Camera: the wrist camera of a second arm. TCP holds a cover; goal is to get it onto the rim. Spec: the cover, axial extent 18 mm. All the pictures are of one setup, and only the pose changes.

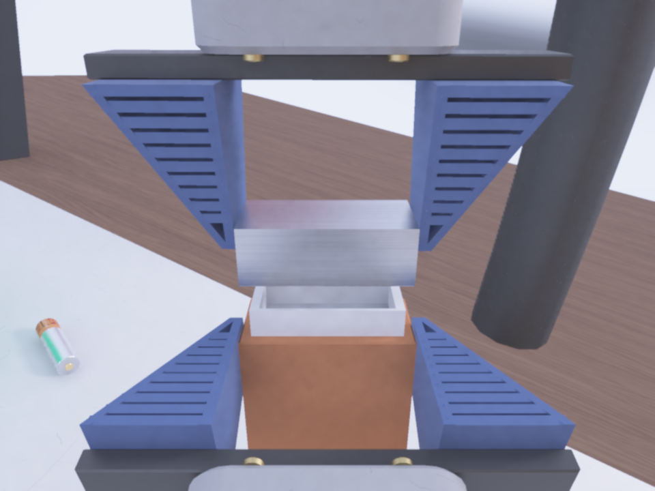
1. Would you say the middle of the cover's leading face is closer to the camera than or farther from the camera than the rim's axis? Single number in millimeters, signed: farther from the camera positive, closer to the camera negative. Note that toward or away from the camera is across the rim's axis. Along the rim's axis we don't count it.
0

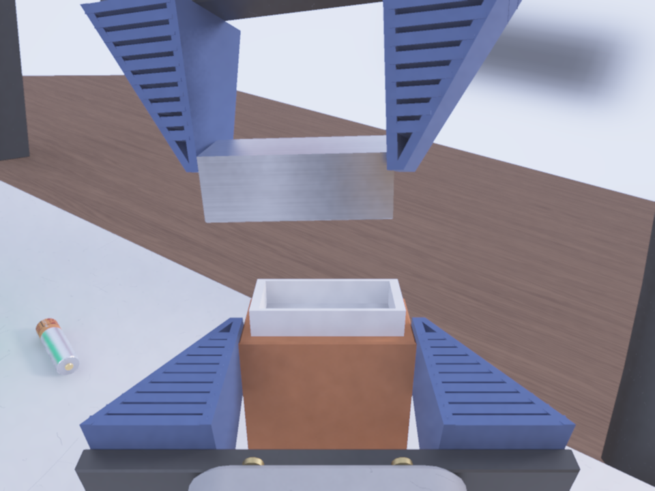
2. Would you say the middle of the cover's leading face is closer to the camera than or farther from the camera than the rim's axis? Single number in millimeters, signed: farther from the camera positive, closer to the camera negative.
0

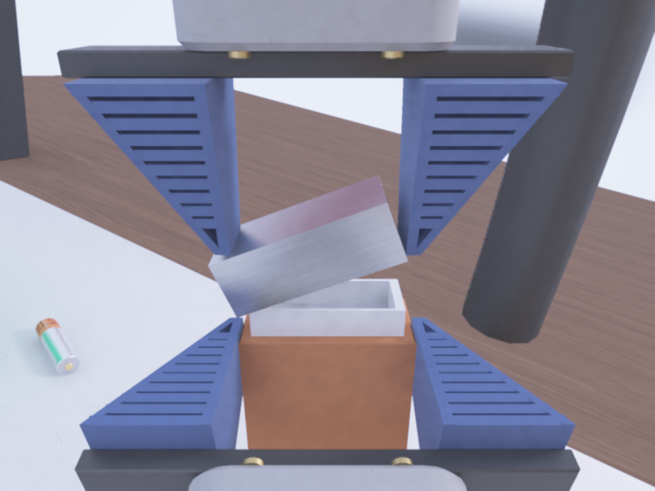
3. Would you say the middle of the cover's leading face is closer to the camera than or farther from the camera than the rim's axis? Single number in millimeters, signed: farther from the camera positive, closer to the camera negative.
-5

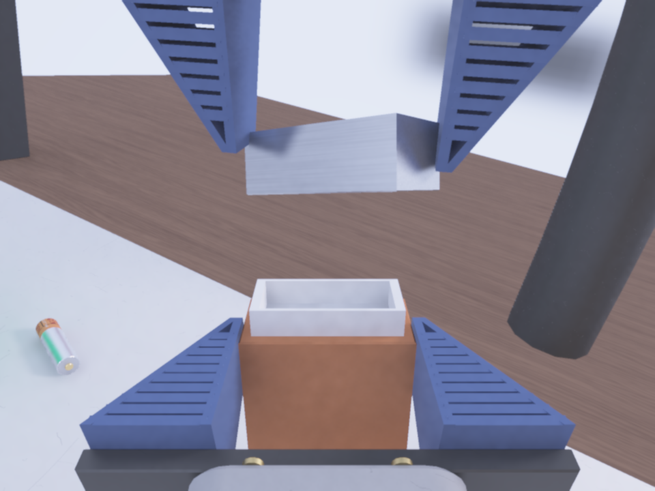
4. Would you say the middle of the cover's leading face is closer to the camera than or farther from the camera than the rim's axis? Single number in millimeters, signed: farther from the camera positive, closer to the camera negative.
-2

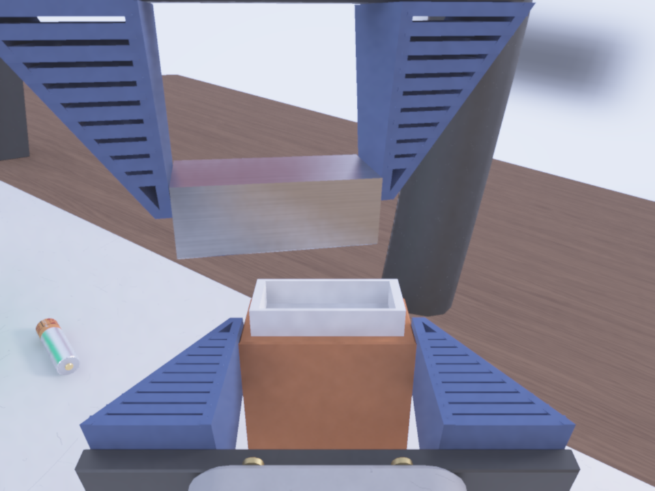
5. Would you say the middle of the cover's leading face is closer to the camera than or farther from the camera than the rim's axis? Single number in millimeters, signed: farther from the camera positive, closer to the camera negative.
-11
